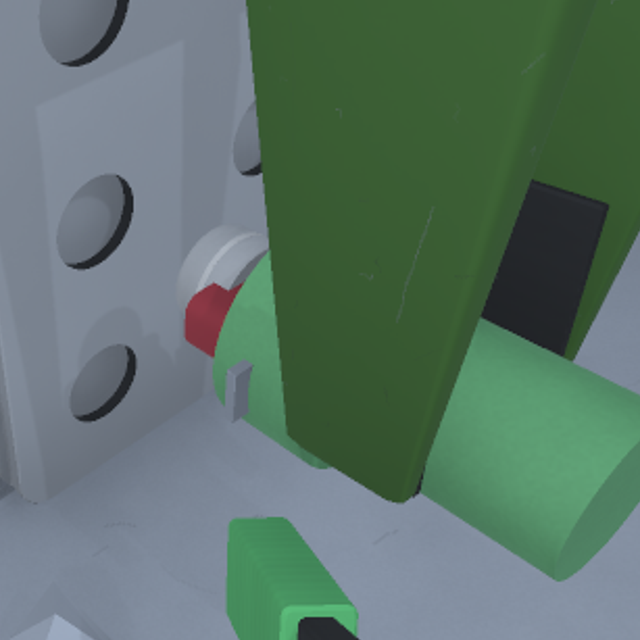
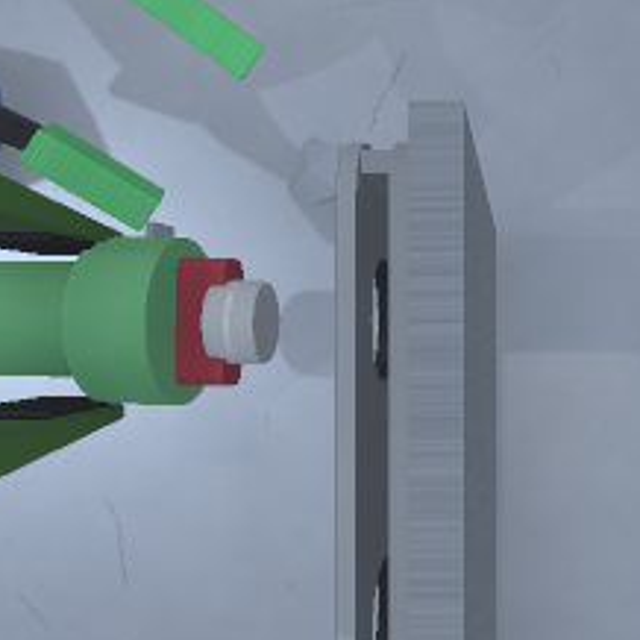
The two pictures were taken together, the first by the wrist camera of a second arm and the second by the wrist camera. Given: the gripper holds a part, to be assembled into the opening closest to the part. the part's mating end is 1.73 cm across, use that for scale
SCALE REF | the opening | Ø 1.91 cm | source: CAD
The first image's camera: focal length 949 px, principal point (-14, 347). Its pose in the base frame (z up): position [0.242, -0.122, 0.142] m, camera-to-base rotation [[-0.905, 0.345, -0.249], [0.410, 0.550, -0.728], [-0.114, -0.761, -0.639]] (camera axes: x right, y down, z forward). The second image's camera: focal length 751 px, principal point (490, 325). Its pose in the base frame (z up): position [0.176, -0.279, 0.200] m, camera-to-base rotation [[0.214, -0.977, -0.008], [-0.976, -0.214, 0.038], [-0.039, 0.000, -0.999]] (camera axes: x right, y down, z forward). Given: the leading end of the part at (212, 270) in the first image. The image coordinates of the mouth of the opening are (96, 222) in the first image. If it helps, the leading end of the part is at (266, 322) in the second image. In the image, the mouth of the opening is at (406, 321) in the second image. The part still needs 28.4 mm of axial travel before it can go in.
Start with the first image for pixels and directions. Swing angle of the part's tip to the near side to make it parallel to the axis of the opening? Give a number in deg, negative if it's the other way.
1

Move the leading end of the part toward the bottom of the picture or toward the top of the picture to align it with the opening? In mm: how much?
down, 2.5 mm

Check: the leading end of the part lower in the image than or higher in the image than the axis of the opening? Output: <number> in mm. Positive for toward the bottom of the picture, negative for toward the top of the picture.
-2.5

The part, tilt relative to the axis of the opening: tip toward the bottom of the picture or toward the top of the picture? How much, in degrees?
up, 1°

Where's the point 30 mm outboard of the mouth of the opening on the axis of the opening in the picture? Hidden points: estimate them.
(217, 291)

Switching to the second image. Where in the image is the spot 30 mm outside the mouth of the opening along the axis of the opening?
(264, 321)

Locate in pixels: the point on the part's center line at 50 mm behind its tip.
(30, 318)

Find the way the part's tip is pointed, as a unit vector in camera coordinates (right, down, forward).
[1.00, 0.02, -0.04]

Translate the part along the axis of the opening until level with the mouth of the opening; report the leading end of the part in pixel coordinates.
(403, 322)

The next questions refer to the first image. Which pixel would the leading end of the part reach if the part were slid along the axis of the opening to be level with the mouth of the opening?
(96, 207)

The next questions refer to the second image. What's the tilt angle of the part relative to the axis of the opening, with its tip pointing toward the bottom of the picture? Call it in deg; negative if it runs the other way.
1

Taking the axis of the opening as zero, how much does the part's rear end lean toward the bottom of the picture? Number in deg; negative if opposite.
-1
